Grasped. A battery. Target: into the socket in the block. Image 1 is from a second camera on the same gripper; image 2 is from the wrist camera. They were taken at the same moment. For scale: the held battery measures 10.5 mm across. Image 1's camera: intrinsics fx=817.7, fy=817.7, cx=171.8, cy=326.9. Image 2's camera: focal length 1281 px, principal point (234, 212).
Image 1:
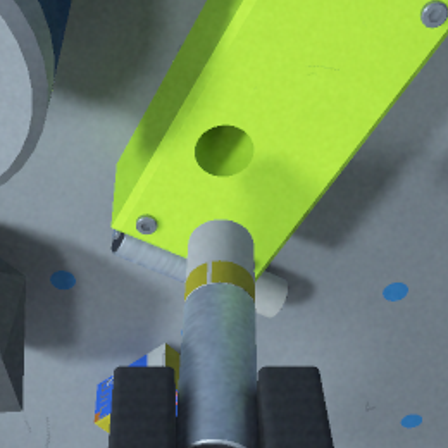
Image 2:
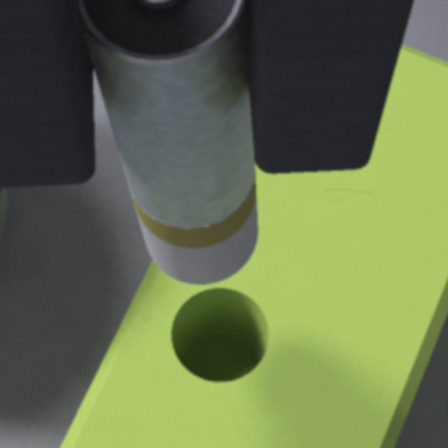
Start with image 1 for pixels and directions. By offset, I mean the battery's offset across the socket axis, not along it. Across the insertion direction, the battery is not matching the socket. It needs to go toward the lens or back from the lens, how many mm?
Back from the lens, 1.7 mm.
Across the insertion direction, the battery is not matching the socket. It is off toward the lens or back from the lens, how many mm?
Toward the lens, 1.7 mm.
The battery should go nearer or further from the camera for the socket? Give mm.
Further, 1.7 mm.
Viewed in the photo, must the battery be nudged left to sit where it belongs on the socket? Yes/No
No
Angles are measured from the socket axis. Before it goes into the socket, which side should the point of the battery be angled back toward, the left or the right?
It should be angled back toward the left.
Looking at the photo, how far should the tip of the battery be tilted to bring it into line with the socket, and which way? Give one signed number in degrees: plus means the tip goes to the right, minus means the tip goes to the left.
-3.3°
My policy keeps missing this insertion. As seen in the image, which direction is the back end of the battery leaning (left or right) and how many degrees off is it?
Left, 3.3 degrees
